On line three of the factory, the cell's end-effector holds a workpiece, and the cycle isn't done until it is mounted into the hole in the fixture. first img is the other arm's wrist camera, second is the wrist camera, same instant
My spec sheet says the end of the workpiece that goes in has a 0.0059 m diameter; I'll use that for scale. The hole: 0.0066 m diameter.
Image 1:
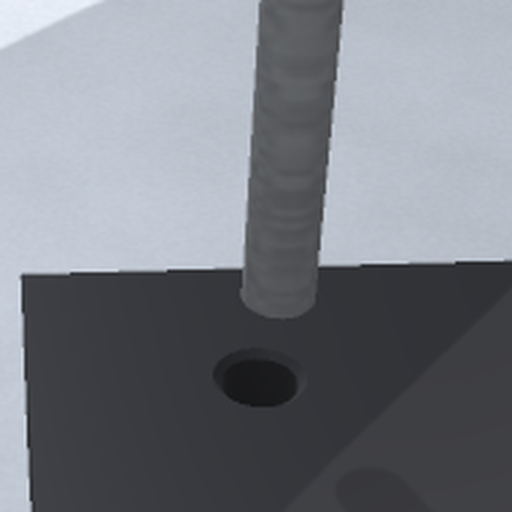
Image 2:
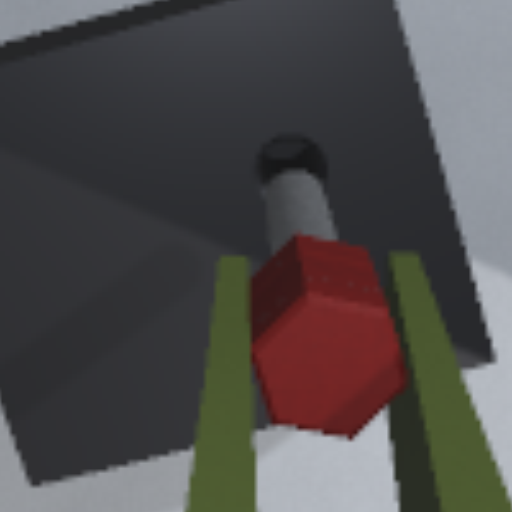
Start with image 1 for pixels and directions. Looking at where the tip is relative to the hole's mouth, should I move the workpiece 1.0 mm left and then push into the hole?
Yes. It's already straight, so go ahead.

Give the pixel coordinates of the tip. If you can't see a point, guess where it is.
(278, 296)

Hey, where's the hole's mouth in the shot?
(259, 377)

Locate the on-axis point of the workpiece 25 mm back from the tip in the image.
(300, 8)

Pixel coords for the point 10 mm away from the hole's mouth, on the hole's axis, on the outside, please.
(267, 278)

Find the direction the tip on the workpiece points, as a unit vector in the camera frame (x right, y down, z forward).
[-0.06, 0.72, 0.69]

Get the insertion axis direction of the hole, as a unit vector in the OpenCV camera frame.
[-0.06, 0.72, 0.69]

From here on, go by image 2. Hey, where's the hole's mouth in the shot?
(290, 170)

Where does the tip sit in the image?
(294, 198)

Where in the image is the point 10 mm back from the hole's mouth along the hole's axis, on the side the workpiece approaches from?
(294, 192)

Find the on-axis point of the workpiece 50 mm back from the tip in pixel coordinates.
(329, 368)

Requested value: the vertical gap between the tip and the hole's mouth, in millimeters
8.4 mm

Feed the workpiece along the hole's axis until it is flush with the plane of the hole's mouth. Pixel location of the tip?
(290, 180)

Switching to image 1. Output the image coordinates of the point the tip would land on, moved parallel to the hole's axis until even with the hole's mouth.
(272, 378)
